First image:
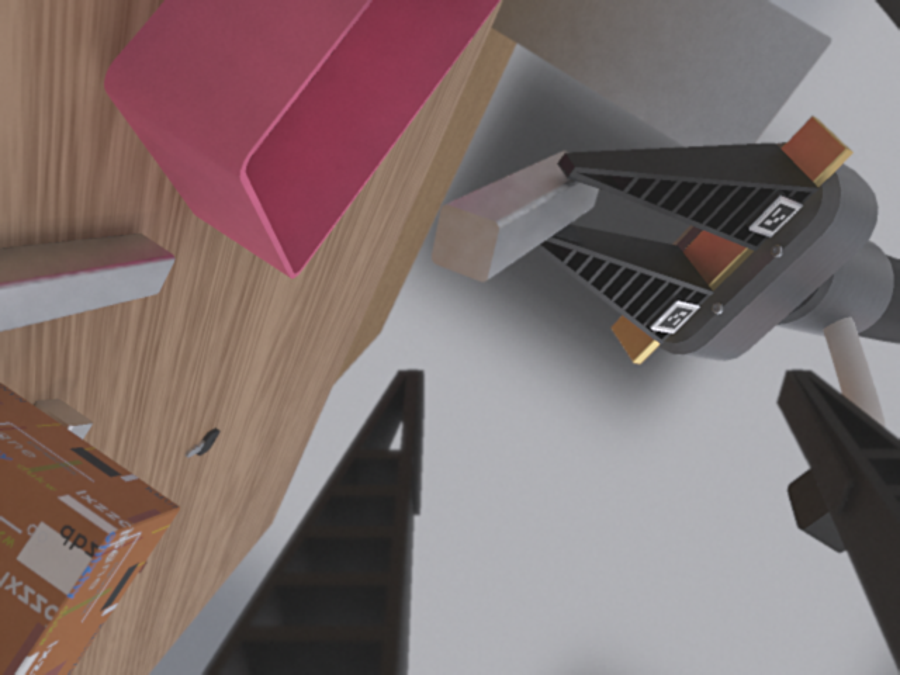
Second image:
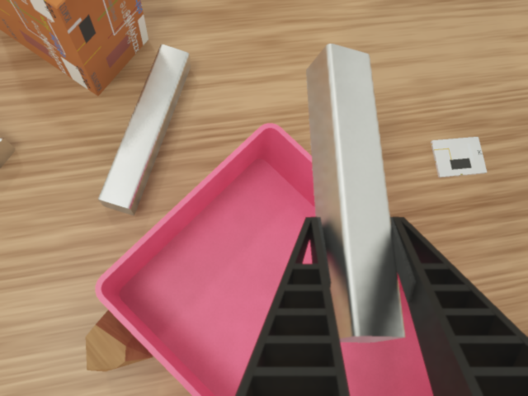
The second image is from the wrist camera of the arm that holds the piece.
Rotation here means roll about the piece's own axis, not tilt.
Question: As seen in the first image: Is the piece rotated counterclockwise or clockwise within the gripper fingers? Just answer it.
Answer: Counterclockwise
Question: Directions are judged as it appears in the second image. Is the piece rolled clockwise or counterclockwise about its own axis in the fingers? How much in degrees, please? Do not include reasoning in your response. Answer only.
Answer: 23° clockwise
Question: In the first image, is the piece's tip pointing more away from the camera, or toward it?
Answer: Toward
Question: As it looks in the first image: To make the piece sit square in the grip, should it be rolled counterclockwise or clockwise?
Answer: Clockwise
